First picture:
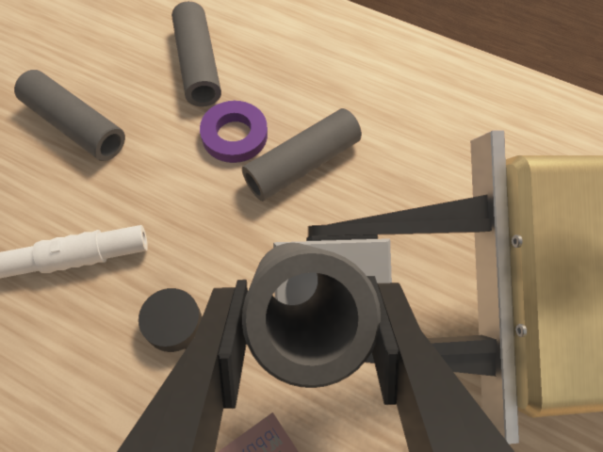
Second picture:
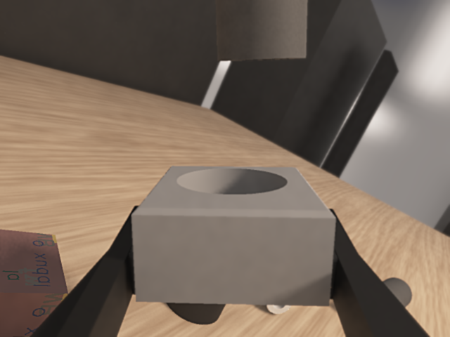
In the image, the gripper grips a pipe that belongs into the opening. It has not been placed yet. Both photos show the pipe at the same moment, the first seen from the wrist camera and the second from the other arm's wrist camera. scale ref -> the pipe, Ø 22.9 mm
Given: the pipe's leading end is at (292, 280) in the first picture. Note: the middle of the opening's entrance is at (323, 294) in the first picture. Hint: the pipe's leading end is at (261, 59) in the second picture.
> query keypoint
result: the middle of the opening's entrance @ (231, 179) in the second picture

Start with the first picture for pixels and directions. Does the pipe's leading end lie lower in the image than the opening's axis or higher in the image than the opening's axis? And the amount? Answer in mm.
7.0 mm higher

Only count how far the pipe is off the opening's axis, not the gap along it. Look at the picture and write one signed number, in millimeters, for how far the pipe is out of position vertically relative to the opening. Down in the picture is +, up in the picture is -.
-7.0 mm

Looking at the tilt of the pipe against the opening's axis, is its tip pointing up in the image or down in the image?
up

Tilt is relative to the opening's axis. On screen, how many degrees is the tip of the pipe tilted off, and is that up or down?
2°, up
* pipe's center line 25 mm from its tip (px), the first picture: (297, 288)
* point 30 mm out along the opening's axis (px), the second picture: (233, 56)
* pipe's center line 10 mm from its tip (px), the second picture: (261, 18)
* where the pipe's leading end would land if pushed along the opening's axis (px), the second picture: (258, 171)
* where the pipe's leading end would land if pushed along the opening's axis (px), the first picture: (293, 275)

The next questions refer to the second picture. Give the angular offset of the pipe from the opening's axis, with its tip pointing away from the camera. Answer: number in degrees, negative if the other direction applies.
3

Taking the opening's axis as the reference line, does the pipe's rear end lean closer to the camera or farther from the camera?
closer
